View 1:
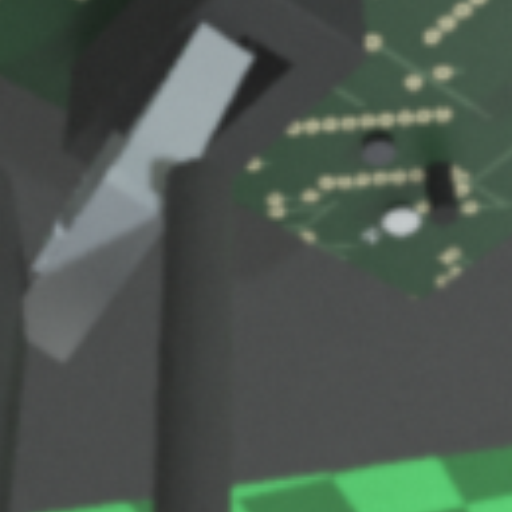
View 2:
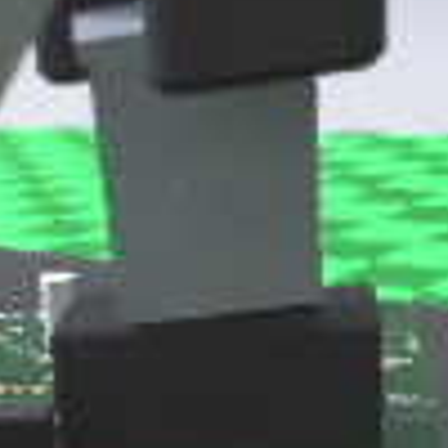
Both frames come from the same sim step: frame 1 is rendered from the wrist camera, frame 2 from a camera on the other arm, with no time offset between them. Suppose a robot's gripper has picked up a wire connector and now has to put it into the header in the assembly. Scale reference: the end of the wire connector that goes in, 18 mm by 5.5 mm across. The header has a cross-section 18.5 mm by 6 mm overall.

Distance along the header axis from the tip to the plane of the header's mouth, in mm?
1.5 mm
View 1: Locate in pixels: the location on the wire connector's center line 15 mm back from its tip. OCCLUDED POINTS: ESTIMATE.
[133, 189]
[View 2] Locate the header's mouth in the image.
[215, 307]
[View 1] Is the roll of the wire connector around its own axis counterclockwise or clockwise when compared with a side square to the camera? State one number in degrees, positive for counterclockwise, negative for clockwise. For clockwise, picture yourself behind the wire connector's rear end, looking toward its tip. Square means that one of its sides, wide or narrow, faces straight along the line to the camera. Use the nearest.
-3.9
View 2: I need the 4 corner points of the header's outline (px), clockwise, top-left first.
[119, 302], [318, 296], [318, 312], [111, 318]
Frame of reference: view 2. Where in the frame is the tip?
[216, 300]
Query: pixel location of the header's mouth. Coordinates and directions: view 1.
[210, 106]
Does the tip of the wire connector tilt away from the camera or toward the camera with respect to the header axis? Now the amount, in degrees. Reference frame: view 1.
away, 12.1°
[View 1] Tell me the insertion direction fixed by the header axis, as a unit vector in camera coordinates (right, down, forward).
[0.00, -0.79, 0.62]
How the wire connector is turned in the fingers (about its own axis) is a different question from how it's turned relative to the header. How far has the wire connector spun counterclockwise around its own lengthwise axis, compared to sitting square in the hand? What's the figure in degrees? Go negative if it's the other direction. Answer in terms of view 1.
-30.6
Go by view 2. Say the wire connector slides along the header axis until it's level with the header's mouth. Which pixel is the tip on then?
[217, 315]
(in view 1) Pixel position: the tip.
[182, 104]
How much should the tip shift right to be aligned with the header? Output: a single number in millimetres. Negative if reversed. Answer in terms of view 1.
2.7
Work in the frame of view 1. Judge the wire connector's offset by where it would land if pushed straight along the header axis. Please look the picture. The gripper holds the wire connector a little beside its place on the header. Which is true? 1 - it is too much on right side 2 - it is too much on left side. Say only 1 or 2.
2
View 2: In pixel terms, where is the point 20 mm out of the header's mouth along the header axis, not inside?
[206, 91]
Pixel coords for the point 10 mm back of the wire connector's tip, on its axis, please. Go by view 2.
[209, 204]
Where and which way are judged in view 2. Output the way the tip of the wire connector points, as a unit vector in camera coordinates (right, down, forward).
[0.18, 0.81, 0.56]
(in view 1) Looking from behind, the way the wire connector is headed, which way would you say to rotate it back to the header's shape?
Clockwise.
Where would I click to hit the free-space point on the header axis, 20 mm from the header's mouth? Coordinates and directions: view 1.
[208, 262]
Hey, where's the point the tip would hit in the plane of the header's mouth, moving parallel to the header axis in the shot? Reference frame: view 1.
[182, 94]
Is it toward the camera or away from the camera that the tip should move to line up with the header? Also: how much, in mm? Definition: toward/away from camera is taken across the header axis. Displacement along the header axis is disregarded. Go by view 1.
away, 1.5 mm
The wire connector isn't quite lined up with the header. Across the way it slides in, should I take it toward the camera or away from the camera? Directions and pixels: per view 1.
away
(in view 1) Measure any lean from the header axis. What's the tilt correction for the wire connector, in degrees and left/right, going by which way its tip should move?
15.7° left
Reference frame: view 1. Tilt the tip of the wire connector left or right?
Left
